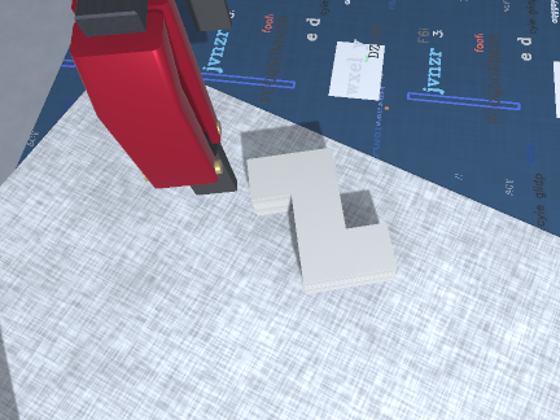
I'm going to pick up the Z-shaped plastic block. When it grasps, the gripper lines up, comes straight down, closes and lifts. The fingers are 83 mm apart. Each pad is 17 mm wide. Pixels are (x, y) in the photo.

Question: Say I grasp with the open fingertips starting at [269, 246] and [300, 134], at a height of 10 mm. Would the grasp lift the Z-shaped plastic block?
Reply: Yes
